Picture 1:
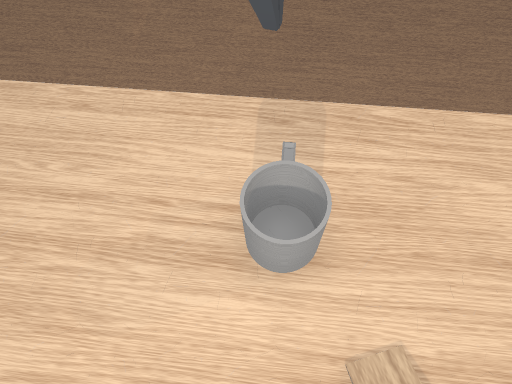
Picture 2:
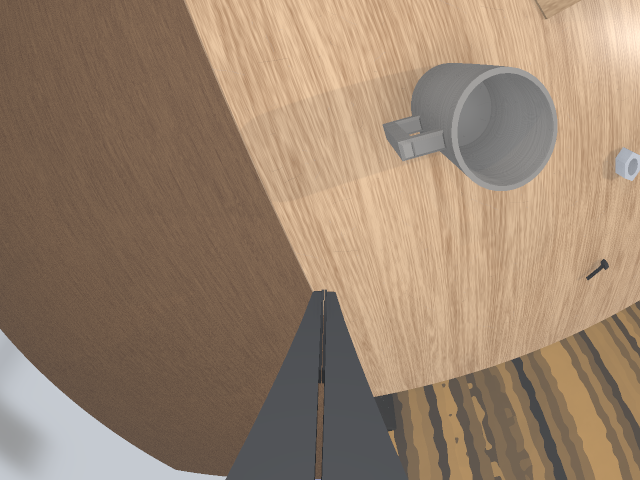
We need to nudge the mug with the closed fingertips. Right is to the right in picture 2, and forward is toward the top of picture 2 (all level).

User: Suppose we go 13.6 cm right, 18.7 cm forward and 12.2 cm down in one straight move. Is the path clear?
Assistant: Yes
